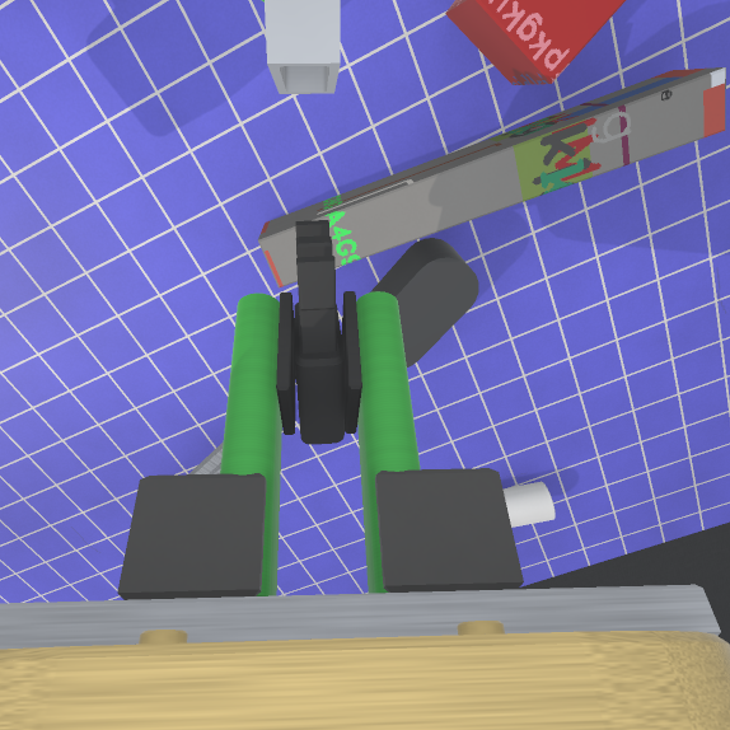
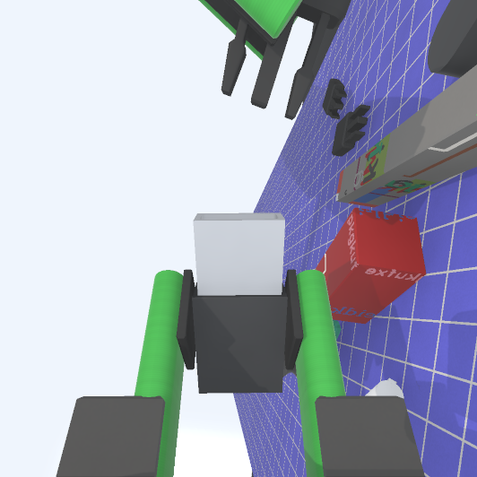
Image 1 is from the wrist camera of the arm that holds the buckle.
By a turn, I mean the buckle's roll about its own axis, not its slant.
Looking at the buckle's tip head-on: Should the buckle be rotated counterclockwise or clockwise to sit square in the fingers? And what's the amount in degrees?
clockwise, 2°

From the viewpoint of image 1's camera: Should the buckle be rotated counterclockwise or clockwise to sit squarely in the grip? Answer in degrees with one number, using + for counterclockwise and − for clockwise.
-2

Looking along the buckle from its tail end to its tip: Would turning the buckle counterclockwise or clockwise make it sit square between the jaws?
counterclockwise
